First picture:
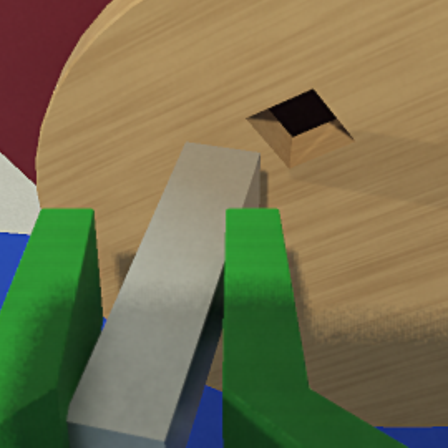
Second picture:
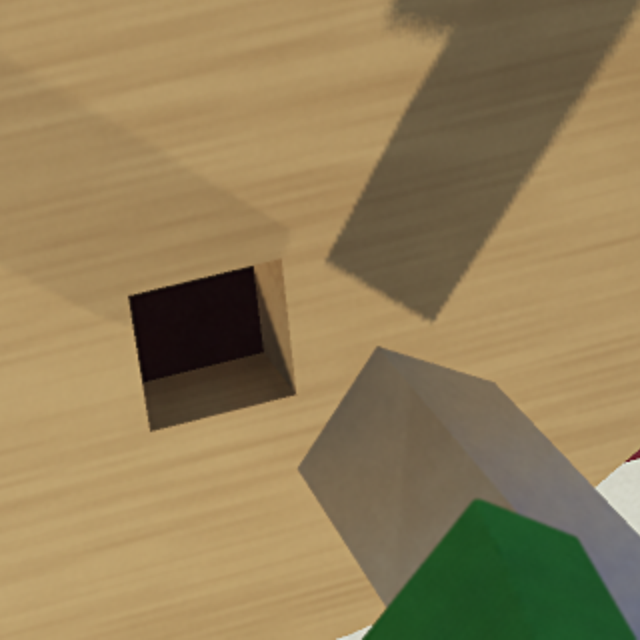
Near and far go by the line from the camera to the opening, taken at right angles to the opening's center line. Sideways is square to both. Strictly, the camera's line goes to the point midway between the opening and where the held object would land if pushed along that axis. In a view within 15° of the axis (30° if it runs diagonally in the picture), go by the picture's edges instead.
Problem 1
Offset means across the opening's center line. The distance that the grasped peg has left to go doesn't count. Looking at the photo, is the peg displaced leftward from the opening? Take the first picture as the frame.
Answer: Yes

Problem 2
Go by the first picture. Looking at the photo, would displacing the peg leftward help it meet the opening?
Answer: No

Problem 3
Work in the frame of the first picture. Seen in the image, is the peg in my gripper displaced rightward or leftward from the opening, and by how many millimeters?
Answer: Leftward, 11 mm

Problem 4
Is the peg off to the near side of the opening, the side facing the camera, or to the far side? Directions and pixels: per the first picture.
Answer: far

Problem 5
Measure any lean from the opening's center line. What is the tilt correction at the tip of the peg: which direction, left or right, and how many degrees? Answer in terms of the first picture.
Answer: Left, 7°

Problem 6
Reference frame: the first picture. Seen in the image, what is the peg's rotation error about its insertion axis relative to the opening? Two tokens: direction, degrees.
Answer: clockwise 34

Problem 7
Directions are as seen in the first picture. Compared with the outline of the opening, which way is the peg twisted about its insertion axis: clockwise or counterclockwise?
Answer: It's twisted clockwise.

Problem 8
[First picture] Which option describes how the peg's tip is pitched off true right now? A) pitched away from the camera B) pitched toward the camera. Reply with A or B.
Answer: A
